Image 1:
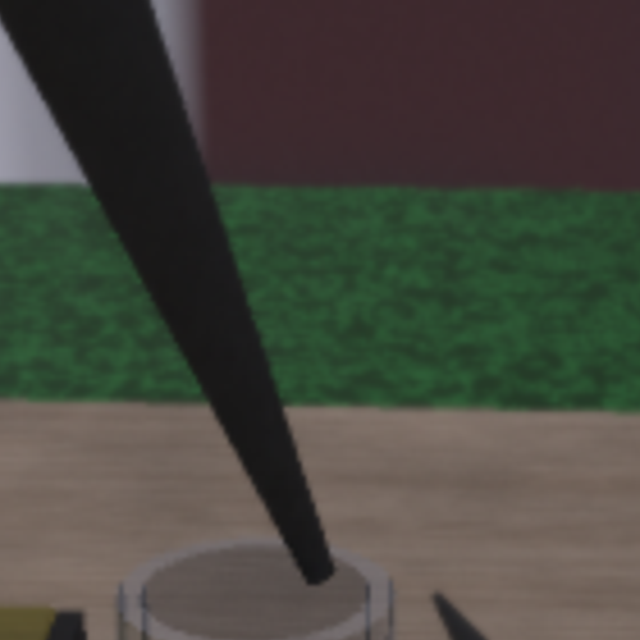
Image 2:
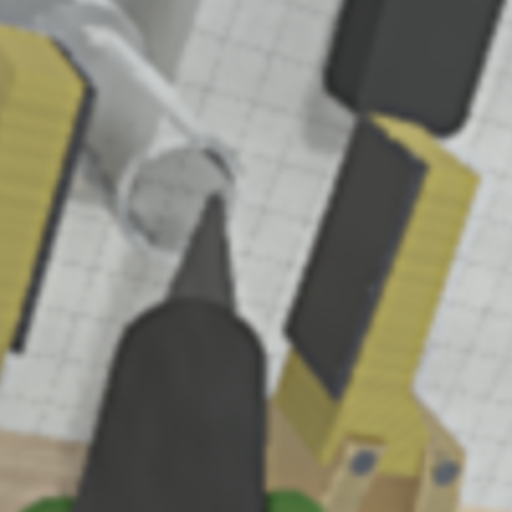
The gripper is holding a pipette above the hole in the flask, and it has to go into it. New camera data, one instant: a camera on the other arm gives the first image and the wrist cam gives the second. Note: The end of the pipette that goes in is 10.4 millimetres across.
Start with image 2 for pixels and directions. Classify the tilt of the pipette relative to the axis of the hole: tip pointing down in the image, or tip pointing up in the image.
Down

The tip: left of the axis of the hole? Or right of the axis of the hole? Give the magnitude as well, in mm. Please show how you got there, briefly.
Tip at (216, 198), hole at (183, 199)
Gap along the axis ≈ 0.5 mm
Pushed straight in, it lands at (214, 197)
Its miss has a component of 32.1 px right
Scale that way ≈ 7.48 px/mm
Offset = 32.1 / 7.48 = 4.3 mm
So: 4.3 mm right

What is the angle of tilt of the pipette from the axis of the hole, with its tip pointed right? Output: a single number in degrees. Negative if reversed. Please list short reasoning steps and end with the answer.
Tip at (216, 198)
50 mm back along its center line: (192, 360)
If it were straight, that would be at (369, 371)
The difference has a component of 168.1 px left
At about 9.51 px/mm, that's 168.1 / 9.51 = 17.7 mm
Its tail end leans asin(17.7 / 50) = 21° that way, so its tip points right
So: +21
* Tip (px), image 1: (320, 576)
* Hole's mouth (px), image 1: (255, 591)
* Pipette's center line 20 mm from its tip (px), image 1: (202, 300)
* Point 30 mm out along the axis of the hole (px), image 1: (247, 121)
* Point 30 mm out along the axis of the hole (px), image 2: (261, 294)
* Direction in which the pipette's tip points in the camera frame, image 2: [0.00, -0.42, 0.91]
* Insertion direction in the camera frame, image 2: [-0.35, -0.44, 0.83]
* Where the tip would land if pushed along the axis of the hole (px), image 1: (321, 583)
